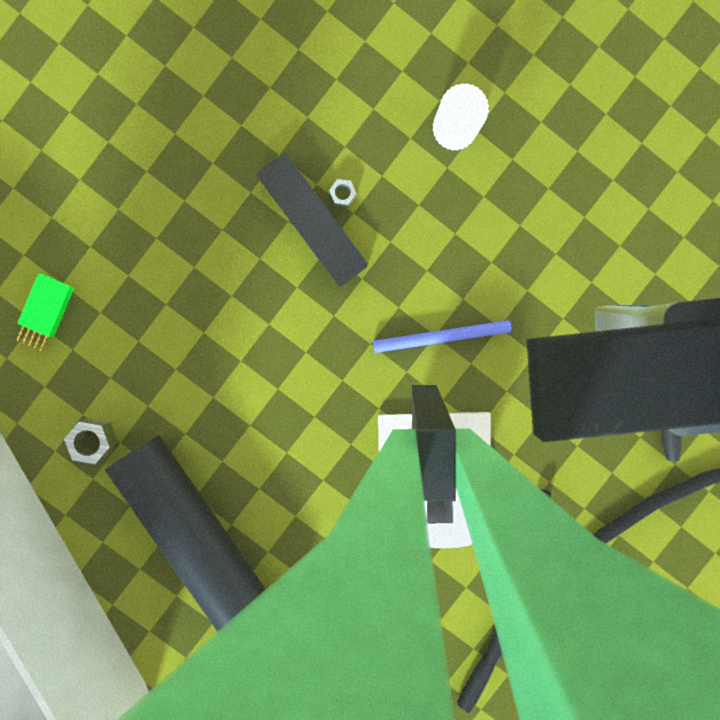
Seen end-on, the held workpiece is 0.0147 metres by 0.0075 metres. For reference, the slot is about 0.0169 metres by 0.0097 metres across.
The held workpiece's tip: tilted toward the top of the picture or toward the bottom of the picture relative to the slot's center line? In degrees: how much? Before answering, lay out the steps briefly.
Tip at [424, 408]
50 mm back along its center line: [435, 457]
If it were straight, that would be at [459, 441]
The difference has a component of 15.8 px toward the bottom of the picture
At about 4.73 px/mm, that's 15.8 / 4.73 = 3.3 mm
Its back end leans asin(3.3 / 50) = 4° that way, so its tip points toward the top of the picture
Answer: 4° up
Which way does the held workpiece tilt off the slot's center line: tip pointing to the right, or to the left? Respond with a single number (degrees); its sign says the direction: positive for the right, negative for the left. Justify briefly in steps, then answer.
Tip at [424, 408]
50 mm back along its center line: [435, 457]
If it were straight, that would be at [459, 441]
The difference has a component of 23.6 px to the left
At about 4.76 px/mm, that's 23.6 / 4.76 = 5.0 mm
Its back end leans asin(5.0 / 50) = 6° that way, so its tip points to the right
Answer: 6
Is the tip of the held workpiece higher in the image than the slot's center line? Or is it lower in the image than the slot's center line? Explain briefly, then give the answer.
Tip at [424, 408], slot at [440, 501]
Gap along the axis ≈ 28.9 mm
Pushed straight in, it lands at [412, 397]
Its miss has a component of 103.7 px toward the top of the picture
Scale that way ≈ 2.71 px/mm
Offset = 103.7 / 2.71 = 38.3 mm
Answer: Higher
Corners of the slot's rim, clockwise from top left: [426, 478], [452, 478], [453, 523], [427, 523]
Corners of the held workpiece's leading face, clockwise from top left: [411, 385], [436, 384], [436, 431], [412, 431]
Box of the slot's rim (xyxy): [426, 478, 453, 523]
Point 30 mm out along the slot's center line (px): [457, 532]
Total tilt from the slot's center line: 7°
